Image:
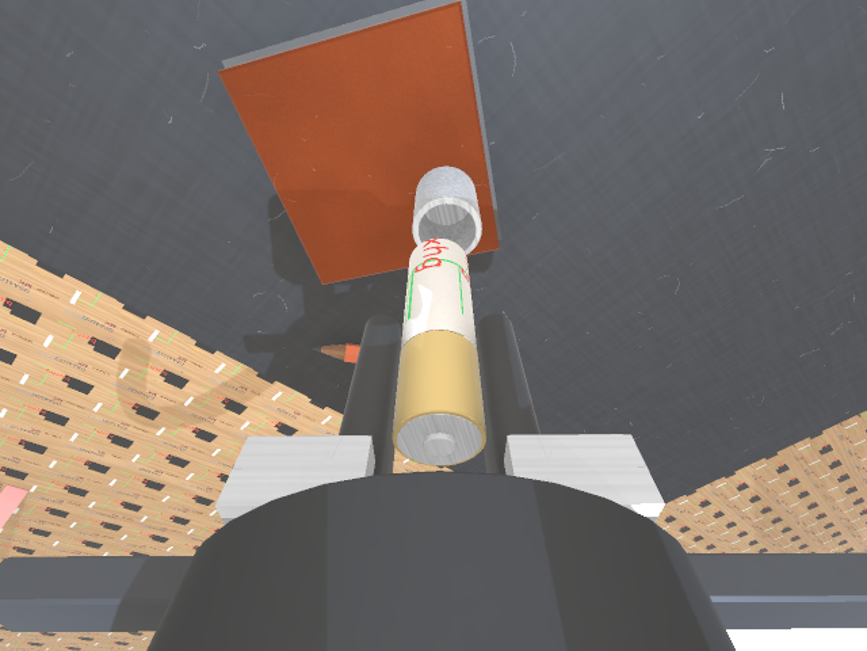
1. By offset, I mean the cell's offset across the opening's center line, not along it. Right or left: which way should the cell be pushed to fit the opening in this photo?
It should be pushed to the right.
